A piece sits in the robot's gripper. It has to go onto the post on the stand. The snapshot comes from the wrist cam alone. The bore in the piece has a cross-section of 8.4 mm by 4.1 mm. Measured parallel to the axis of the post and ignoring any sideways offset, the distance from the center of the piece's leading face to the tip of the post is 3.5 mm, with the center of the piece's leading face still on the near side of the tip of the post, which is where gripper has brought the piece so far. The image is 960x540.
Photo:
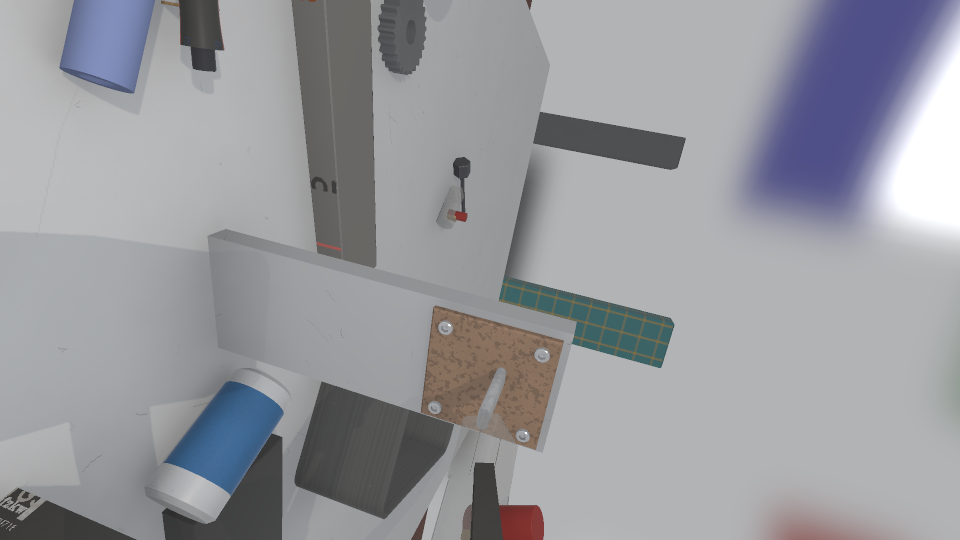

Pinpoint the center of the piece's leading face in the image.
[491, 431]
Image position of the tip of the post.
[482, 419]
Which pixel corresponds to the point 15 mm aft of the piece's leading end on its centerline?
[480, 480]
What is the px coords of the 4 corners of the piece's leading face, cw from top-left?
[463, 415], [499, 412], [518, 446], [484, 448]
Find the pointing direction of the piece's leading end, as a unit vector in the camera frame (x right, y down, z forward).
[0.21, -0.59, 0.78]
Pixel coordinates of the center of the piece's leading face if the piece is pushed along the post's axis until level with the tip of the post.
[494, 423]
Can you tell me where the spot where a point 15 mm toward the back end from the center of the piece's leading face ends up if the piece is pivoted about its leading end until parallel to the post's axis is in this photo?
[476, 470]
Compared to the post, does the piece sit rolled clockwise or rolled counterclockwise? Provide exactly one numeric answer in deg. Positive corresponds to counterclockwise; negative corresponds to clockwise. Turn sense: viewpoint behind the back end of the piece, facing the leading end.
28
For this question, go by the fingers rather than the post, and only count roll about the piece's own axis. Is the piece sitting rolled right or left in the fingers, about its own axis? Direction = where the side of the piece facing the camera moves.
left
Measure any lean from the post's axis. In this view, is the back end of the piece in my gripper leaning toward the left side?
No
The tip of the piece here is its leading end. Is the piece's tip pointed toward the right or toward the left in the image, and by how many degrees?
Toward the left, 7°
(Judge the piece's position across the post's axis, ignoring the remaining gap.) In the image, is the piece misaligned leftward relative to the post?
No
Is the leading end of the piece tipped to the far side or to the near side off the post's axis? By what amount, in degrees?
near side, 13°
